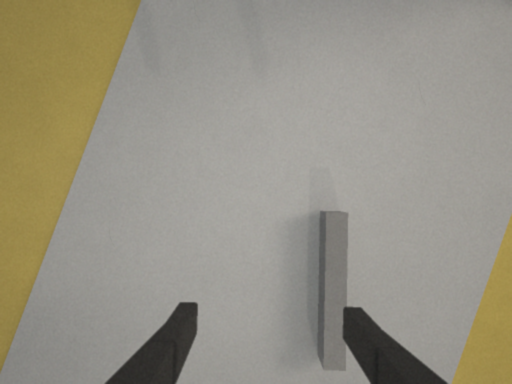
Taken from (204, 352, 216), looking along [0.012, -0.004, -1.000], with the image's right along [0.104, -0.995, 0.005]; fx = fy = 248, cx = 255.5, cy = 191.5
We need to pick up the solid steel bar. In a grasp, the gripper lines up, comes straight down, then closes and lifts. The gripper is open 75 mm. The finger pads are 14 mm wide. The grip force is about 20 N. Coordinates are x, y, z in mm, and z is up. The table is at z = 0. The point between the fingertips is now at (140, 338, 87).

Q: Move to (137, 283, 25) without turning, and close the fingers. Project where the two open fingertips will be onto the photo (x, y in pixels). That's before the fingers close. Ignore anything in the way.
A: (286, 288) and (384, 291)

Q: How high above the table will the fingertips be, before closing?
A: 25 mm

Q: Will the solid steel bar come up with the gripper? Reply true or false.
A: false

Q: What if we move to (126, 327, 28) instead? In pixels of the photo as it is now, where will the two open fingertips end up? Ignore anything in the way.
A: (228, 299) and (327, 302)

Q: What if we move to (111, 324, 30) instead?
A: (229, 320) and (329, 323)

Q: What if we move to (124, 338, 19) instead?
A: (215, 296) and (310, 298)

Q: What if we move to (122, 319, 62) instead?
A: (234, 330) and (355, 333)

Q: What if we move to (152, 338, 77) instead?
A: (204, 288) and (338, 291)

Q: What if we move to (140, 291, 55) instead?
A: (281, 300) and (396, 304)
